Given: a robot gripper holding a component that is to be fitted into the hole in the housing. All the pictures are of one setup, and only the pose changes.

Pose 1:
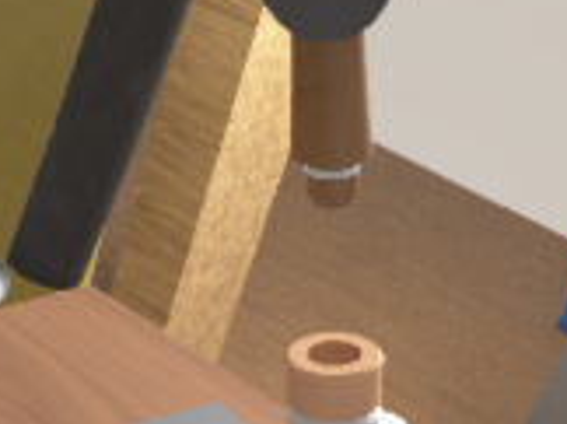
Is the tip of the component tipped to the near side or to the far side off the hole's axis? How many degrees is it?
far side, 6°

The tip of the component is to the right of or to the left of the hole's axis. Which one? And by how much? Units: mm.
left, 0.1 mm
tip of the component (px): (333, 199)
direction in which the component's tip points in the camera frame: [0.03, 0.85, 0.52]

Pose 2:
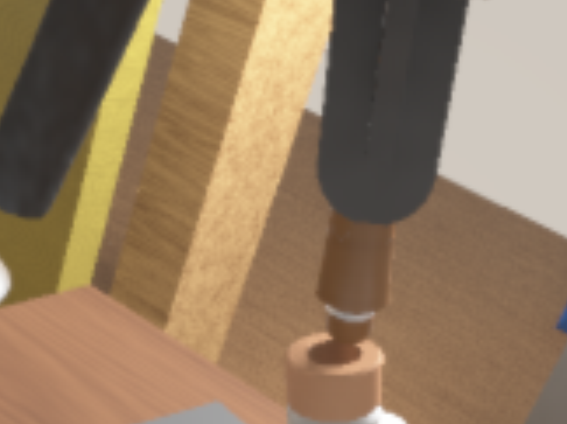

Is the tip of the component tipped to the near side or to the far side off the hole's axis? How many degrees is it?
far side, 3°

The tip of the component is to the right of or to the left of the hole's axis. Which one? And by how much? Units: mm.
right, 1.9 mm
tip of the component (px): (347, 334)
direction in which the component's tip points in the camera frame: [-0.11, 0.87, 0.48]

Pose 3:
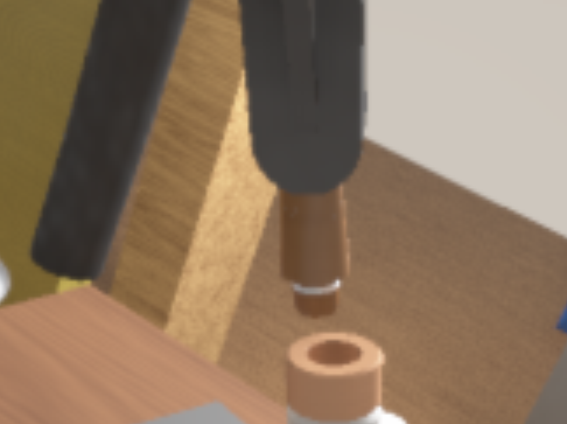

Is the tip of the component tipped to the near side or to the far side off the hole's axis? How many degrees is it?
0°

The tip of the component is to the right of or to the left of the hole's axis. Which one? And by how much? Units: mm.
left, 2.4 mm
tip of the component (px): (316, 310)
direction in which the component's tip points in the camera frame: [0.03, 0.90, 0.43]
